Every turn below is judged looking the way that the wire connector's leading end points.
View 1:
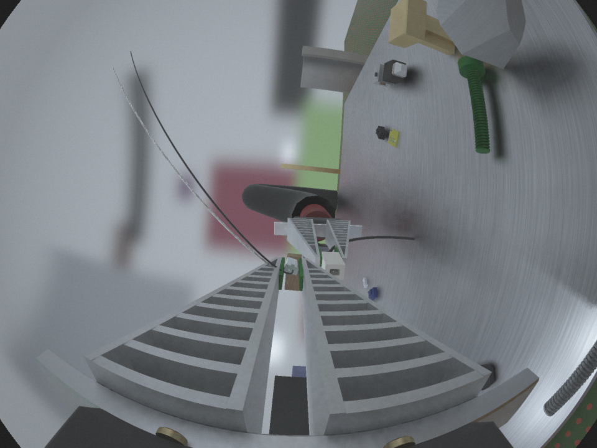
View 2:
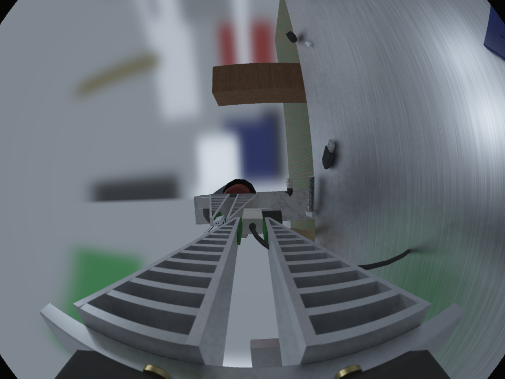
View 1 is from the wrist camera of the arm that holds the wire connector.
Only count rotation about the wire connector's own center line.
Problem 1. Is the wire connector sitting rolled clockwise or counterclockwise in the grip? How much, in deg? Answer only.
Clockwise, 16 degrees
